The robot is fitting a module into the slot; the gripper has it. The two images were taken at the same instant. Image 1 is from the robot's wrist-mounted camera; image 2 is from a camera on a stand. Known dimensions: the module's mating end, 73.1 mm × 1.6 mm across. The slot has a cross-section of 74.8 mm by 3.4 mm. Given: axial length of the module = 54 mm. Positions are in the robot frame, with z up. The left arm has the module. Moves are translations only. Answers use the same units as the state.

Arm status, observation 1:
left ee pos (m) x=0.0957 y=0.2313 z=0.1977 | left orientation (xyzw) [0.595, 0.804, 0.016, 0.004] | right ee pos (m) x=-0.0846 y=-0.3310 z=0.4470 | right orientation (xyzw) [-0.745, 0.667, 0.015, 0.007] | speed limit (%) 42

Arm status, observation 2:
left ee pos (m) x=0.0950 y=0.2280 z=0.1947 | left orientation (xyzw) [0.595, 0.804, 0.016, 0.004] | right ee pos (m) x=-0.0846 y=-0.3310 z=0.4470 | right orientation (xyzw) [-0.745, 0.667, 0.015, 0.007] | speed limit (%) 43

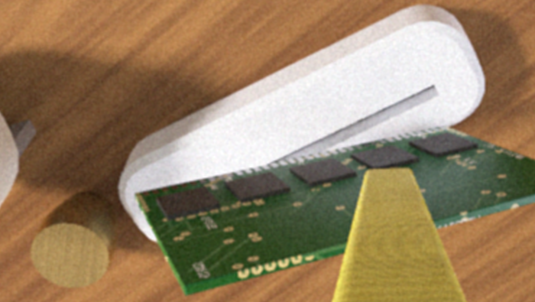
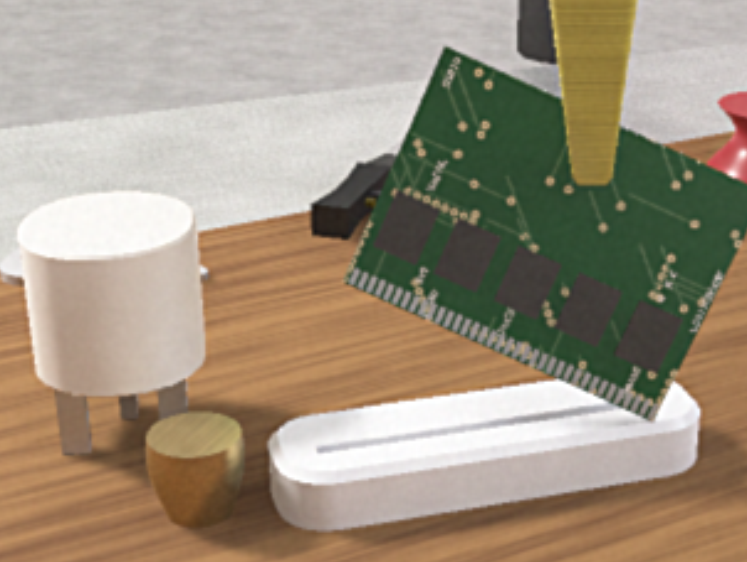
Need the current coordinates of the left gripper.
x=0.0950 y=0.2280 z=0.1947
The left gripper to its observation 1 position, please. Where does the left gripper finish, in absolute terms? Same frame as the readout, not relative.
x=0.0957 y=0.2313 z=0.1977
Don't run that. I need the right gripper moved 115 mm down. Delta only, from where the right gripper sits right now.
x=0.0000 y=0.0000 z=-0.1150
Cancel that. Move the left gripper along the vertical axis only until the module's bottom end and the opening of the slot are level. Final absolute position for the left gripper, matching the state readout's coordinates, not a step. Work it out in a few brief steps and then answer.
Now at x=0.0950 y=0.2280 z=0.1947
Move by x=0.0000 y=0.0000 z=-0.0139
x: 0.0950 + 0.0000 = 0.0950
y: 0.2280 + 0.0000 = 0.2280
z: 0.1947 - 0.0139 = 0.1808
Answer: x=0.0950 y=0.2280 z=0.1808
